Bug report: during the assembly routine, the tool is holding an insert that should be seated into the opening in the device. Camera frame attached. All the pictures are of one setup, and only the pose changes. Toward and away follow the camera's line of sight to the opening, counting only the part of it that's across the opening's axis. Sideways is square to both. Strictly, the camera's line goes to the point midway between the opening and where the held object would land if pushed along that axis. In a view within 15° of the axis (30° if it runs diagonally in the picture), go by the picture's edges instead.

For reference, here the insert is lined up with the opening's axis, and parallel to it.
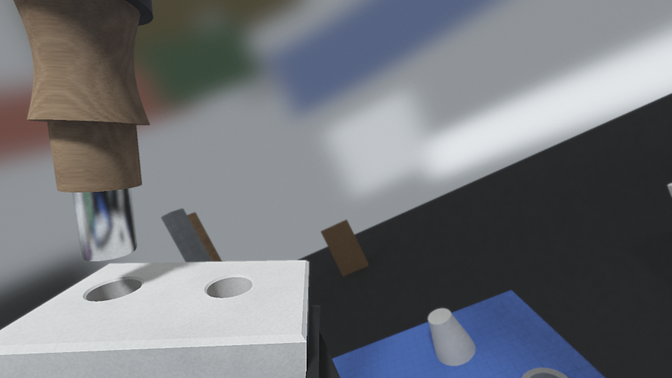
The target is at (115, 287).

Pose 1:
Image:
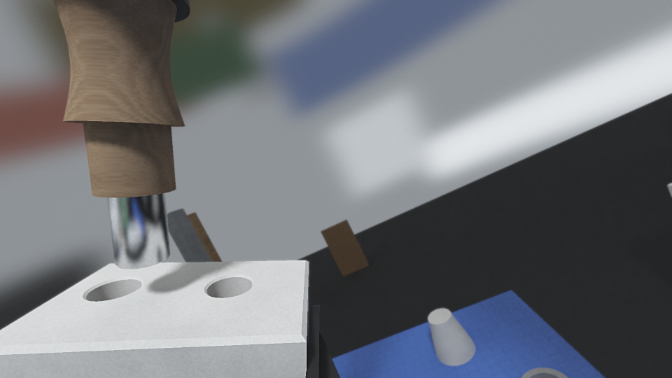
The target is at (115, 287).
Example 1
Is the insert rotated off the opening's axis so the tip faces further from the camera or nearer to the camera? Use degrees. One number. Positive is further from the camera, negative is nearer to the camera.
0
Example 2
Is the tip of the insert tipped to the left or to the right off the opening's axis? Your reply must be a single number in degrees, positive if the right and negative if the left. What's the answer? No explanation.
0
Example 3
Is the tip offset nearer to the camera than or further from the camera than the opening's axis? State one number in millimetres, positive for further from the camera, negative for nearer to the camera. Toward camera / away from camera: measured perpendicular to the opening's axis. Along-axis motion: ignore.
-10.6
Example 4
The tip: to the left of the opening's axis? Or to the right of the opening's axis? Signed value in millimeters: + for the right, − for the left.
7.5

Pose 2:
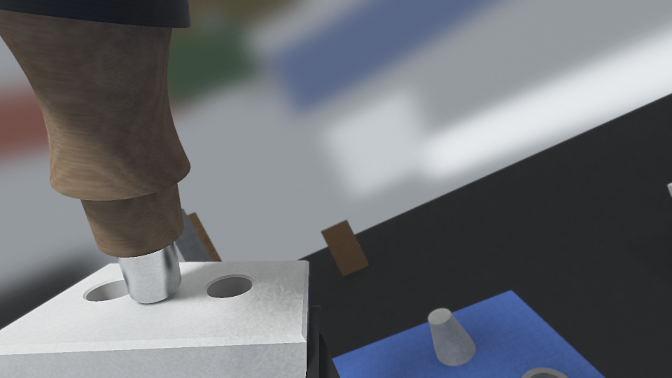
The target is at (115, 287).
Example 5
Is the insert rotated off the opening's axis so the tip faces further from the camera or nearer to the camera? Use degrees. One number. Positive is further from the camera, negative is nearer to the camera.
20
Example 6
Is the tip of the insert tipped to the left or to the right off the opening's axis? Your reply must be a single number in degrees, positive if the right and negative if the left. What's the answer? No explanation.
6
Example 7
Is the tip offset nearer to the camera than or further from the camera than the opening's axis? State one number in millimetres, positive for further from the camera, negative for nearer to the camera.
-11.6
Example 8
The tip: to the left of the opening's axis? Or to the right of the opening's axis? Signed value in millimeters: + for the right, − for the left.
9.9

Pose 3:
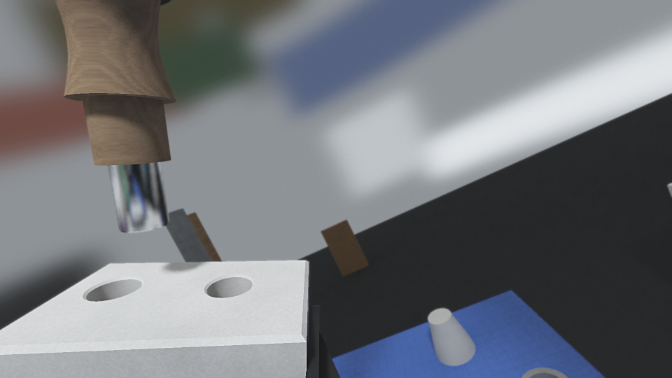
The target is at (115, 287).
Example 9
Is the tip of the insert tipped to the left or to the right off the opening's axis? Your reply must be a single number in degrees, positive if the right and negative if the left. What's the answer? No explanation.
3
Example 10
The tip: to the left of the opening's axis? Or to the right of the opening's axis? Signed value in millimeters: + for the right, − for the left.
9.1

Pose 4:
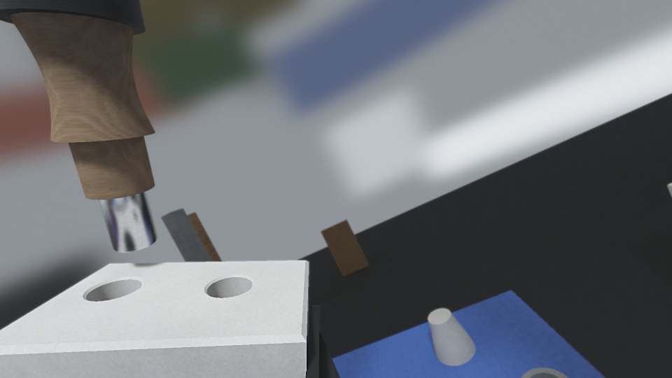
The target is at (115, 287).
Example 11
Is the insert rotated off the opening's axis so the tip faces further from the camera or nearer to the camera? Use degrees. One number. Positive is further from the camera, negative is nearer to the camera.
6
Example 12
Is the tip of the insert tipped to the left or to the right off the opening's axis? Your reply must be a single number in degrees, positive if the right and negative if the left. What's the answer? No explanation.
7
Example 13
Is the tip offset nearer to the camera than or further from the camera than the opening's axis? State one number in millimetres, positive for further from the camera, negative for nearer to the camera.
14.1
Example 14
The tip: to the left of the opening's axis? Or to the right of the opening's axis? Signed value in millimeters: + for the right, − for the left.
6.8
